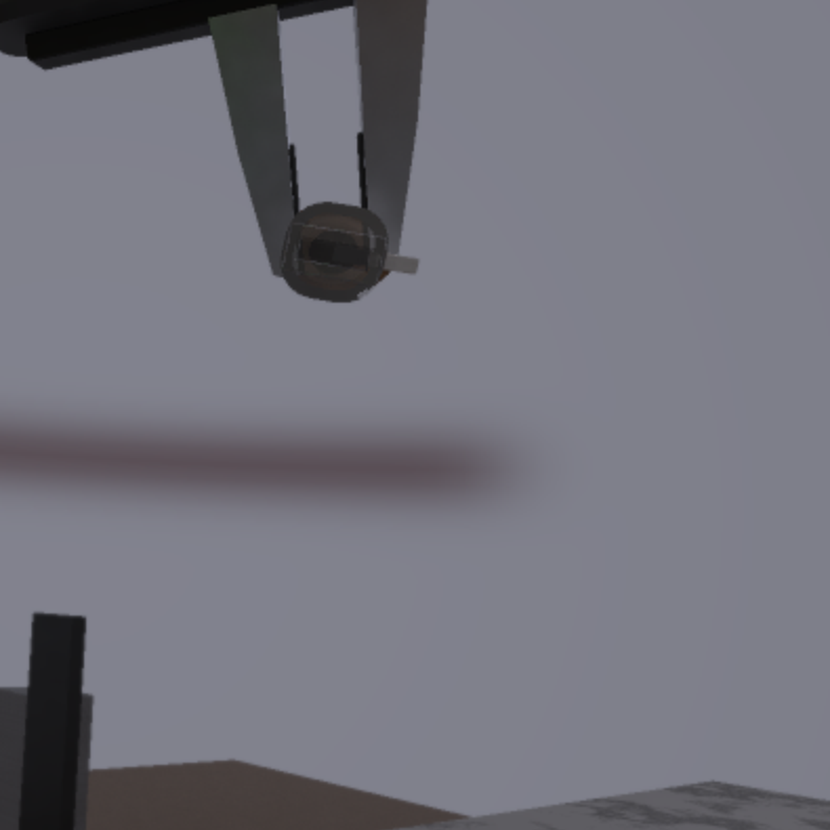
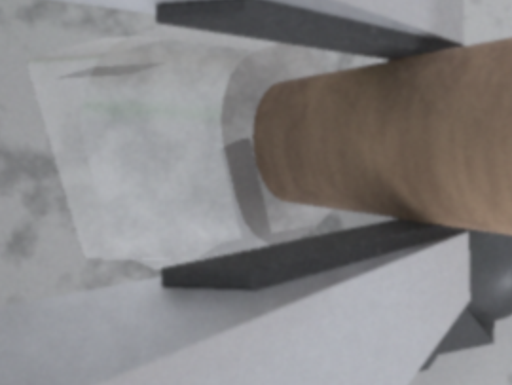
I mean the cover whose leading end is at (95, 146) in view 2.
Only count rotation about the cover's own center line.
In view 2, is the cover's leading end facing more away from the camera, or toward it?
Away
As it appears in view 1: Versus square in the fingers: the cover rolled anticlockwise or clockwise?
Clockwise
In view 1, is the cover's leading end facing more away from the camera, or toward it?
Toward
